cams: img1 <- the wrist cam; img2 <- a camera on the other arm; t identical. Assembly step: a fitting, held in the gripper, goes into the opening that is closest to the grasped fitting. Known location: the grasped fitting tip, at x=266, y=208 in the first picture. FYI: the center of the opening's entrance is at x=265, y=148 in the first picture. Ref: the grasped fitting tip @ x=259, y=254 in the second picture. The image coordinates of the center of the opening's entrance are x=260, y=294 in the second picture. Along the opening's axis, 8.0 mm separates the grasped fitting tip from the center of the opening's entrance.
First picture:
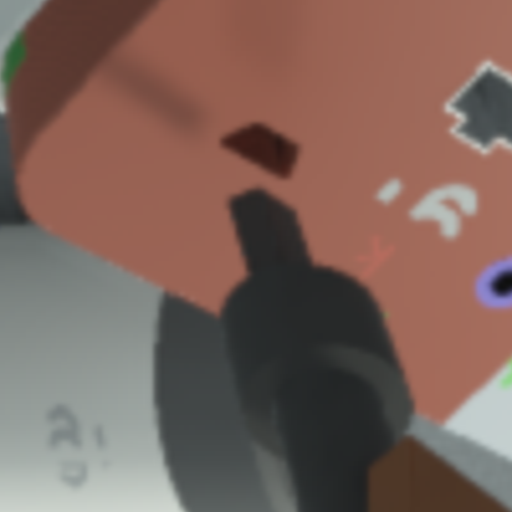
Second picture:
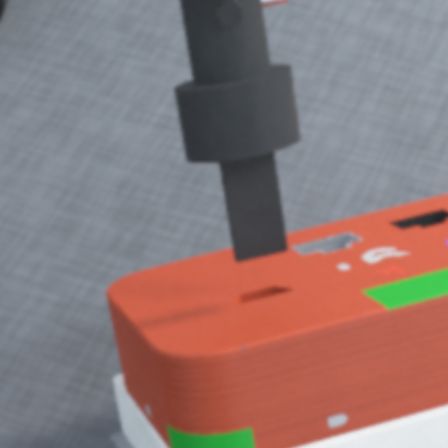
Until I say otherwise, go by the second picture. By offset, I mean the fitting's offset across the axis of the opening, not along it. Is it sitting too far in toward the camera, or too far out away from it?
Too far in toward the camera
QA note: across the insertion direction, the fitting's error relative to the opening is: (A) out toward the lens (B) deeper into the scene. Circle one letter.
A
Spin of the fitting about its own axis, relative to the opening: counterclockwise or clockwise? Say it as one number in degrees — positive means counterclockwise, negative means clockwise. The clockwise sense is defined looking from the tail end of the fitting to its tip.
-5
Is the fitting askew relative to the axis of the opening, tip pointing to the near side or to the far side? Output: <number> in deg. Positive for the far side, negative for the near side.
0
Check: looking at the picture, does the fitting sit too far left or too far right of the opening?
Too far right
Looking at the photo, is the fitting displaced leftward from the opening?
No
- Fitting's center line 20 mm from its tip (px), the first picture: x=305, y=332
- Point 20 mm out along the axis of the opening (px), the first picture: x=303, y=264
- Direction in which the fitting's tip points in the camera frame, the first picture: [-0.22, -0.53, 0.82]
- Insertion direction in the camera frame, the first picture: [-0.22, -0.53, 0.82]
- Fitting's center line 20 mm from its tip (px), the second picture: x=242, y=141
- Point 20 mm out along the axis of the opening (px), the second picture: x=243, y=185
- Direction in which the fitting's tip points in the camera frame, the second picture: [0.17, 0.90, 0.40]
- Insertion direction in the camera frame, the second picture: [0.17, 0.90, 0.40]
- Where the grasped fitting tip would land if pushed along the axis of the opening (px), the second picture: x=266, y=297
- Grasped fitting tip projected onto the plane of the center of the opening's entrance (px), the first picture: x=252, y=163
